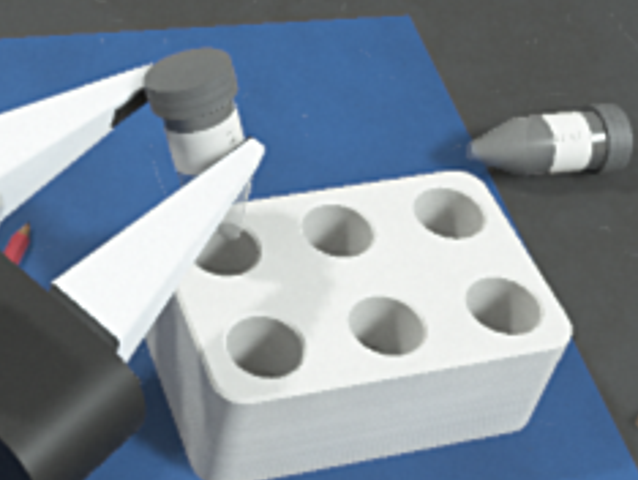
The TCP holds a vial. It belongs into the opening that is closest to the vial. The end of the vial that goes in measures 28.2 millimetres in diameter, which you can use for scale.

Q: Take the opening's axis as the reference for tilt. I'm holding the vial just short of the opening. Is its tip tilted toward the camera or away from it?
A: Toward the camera.
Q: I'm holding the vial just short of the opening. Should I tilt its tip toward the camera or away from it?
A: Away from the camera.
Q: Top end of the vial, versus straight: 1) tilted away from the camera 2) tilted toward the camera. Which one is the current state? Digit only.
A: 1
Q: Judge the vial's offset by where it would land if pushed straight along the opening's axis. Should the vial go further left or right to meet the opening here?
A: left
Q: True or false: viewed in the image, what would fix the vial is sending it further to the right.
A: False
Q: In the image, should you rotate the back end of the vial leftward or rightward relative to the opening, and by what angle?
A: Rightward, 23°
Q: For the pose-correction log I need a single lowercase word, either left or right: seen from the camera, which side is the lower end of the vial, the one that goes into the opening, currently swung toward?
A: right
